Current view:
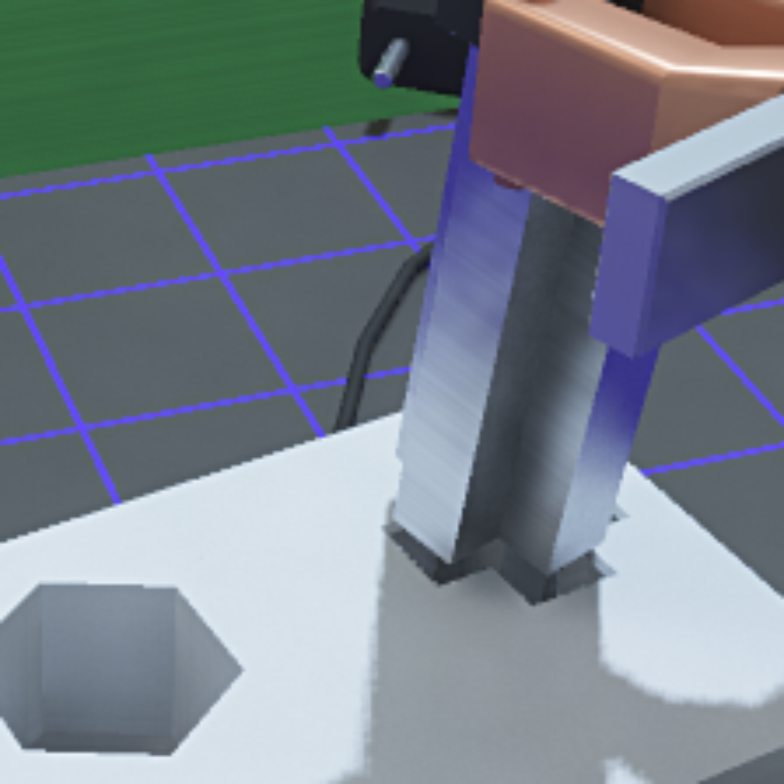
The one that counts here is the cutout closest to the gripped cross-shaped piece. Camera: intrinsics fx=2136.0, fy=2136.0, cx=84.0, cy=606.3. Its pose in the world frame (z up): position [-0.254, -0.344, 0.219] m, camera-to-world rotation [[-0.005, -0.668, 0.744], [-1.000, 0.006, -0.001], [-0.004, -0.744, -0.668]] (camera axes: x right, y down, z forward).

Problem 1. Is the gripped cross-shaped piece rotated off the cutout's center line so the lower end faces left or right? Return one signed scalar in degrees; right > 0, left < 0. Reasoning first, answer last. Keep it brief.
Lower end at (497, 498)
30 mm back along its center line: (538, 325)
If it were straight, that would be at (527, 315)
The difference has a component of 12.5 px right
At about 7.98 px/mm, that's 12.5 / 7.98 = 1.6 mm
Its top leans asin(1.6 / 30) = 3° that way, so its lower end points left
So: -3
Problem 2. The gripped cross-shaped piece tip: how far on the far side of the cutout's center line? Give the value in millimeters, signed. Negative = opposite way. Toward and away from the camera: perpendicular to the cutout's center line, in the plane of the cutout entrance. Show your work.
Lower end at (497, 498), cutout at (505, 522)
Gap along the axis ≈ 5.0 mm
Pushed straight in, it lands at (493, 526)
Its miss has a component of 6.1 px to the near side
Scale that way ≈ 4.53 px/mm
Offset = 6.1 / 4.53 = 1.3 mm
So: -1.3
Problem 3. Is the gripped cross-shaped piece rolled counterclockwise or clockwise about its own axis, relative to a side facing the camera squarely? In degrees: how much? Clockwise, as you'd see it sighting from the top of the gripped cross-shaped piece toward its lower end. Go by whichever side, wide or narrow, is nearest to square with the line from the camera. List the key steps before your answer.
Across its lower end, its midline runs from (423, 440) to (575, 558)
Square to the camera, that would run from (393, 475) to (603, 521)
So it's rolled about 36° clockwise
So: clockwise, 36 degrees
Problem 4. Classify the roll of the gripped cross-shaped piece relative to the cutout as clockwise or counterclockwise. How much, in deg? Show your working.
Across its lower end, its midline runs from (423, 440) to (575, 558)
Matched to the cutout, that would run from (438, 434) to (560, 566)
So it's rolled about 11° counterclockwise
So: counterclockwise, 11 degrees
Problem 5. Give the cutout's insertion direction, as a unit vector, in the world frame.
[0.00, 0.00, -1.00]
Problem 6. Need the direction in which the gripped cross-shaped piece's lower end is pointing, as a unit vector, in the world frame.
[0.07, 0.04, -1.00]
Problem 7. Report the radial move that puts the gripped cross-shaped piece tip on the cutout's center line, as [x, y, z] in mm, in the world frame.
[0.9, -1.8, 0.0]
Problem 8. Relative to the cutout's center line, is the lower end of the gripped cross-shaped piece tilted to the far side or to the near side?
far side
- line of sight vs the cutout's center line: 51 degrees
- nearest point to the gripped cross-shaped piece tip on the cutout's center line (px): (509, 493)
